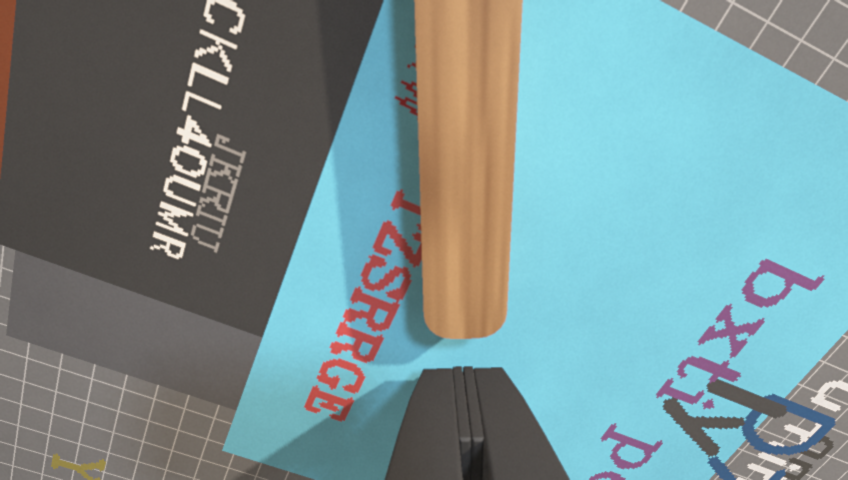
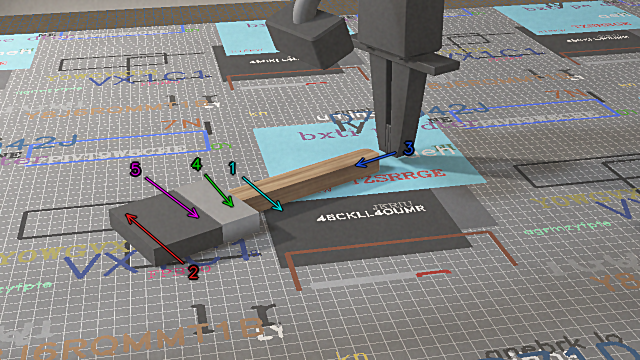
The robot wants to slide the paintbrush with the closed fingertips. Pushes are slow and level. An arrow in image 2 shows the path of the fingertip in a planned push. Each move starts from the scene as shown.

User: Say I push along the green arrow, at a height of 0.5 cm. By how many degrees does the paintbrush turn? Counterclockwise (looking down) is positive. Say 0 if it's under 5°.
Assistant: 0

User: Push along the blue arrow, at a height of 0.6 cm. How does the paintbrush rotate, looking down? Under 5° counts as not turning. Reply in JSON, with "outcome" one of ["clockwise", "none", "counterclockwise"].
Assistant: {"outcome": "none"}

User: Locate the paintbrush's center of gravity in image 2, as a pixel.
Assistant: [231, 204]
